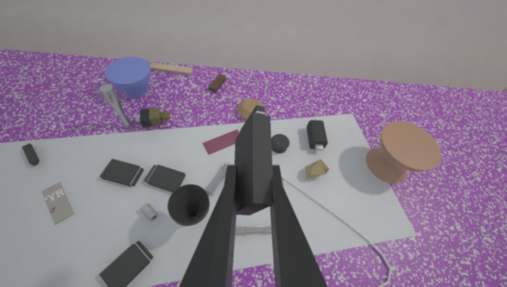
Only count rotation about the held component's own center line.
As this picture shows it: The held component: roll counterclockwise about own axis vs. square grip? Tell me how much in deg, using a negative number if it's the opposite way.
-20
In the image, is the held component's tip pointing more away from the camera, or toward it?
away
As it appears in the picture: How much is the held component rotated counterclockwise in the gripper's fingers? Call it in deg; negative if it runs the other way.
-20
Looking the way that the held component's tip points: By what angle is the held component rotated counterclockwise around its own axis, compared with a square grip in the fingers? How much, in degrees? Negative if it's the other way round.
-20
